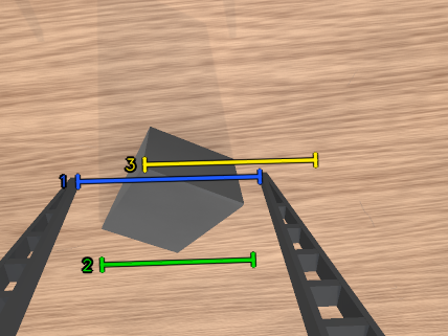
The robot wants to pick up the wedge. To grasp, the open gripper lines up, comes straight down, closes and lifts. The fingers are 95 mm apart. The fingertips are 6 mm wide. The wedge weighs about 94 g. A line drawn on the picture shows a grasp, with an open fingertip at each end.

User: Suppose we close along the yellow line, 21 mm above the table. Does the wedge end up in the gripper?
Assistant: No.
